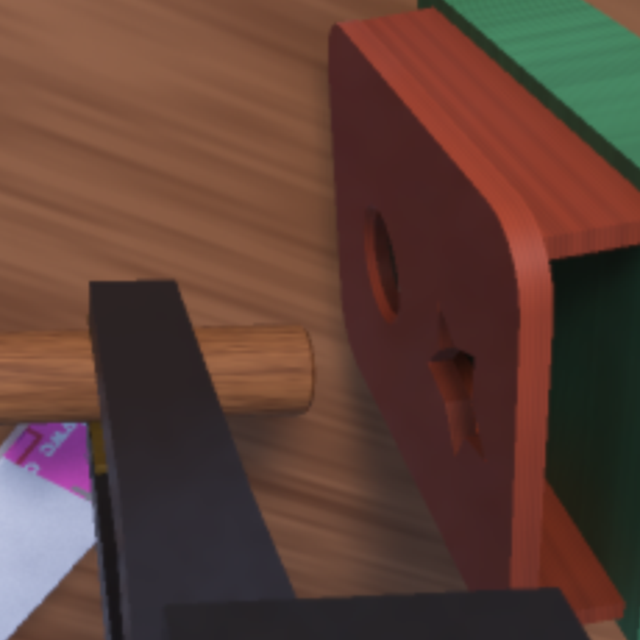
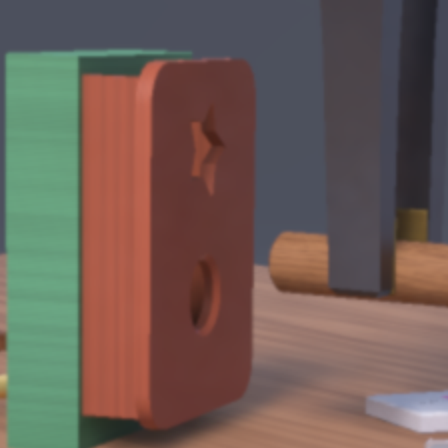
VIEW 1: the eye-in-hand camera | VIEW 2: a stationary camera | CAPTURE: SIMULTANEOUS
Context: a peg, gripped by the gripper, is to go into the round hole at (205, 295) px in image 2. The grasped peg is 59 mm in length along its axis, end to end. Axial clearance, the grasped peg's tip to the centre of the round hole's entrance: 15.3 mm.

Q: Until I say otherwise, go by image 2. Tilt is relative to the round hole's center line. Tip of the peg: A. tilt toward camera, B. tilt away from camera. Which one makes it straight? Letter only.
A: A

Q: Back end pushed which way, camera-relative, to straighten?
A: Away from the camera.

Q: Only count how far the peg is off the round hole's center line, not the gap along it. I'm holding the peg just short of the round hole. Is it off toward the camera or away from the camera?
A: It's off away from the camera.

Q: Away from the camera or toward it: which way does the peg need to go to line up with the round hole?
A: toward

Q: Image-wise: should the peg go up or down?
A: Down
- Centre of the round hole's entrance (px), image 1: (380, 264)
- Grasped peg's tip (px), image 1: (304, 369)
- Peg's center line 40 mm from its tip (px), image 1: (60, 376)
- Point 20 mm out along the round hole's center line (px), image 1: (260, 286)
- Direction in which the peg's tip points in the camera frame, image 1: [1.00, -0.03, 0.07]
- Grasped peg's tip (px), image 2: (282, 262)
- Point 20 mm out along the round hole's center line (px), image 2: (282, 300)
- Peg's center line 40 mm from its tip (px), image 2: (427, 274)
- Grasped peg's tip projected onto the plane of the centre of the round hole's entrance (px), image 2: (224, 258)
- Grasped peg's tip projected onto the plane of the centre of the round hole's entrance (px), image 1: (396, 352)

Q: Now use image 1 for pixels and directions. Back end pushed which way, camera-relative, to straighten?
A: Away from the camera.

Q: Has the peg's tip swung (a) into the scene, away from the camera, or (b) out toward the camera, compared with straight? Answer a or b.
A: a
